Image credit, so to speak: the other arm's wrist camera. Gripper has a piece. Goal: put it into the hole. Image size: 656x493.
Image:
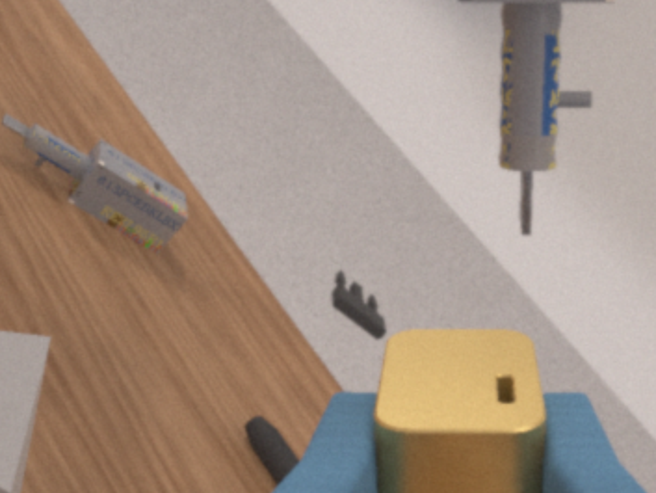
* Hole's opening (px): (505, 388)
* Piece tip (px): (525, 226)
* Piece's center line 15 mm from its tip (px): (528, 124)
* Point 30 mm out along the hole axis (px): (509, 206)
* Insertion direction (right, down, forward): [0.00, 0.93, 0.36]
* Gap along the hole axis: 28 mm
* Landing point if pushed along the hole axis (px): (520, 395)
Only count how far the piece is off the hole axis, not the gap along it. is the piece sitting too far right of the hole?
yes
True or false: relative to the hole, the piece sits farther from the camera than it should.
False
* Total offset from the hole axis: 3 mm
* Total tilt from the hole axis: 0.0°
